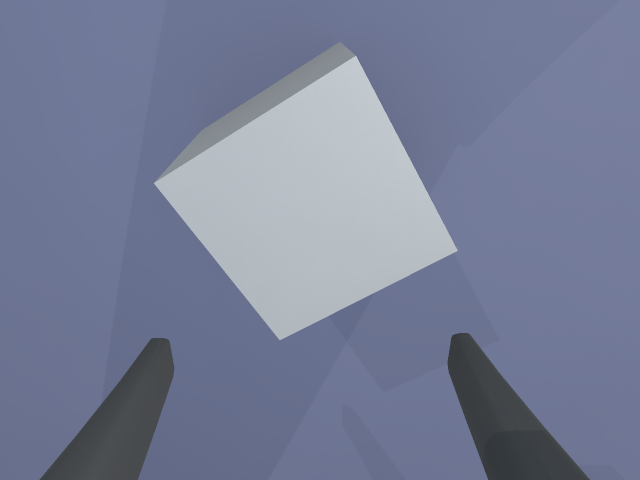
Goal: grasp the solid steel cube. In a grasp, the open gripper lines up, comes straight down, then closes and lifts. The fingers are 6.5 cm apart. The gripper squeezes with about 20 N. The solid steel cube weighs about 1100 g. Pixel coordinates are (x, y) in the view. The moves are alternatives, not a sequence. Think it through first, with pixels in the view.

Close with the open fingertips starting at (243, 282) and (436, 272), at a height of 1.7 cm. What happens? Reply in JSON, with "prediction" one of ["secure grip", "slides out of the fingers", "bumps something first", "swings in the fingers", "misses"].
Way in: clear.
The fingers overlap it by 3.4 cm from their tips.
They meet a corner or a slope.
That's too steep for friction to hold.
Answer: {"prediction": "slides out of the fingers"}

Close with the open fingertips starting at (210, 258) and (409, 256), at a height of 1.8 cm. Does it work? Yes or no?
Way in: clear.
The fingers overlap it by 3.3 cm from their tips.
They meet a corner or a slope.
That's too steep for friction to hold.
Answer: No

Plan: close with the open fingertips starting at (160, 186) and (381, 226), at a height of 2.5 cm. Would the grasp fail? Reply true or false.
Way in: a finger hits the solid steel cube at (410, 255).
Answer: true

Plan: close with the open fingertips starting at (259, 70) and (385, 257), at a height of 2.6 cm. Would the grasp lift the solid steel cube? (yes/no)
Way in: clear.
The fingers overlap it by 2.5 cm from their tips.
Width at the pads: 5.1 cm
Once gripped, the pads press on it head-on.
Weight: about 1100 g
Center of mass: (311, 182), 0.6 cm horizontally from the middle of where it's gripped
The pads can hold that.
Answer: yes
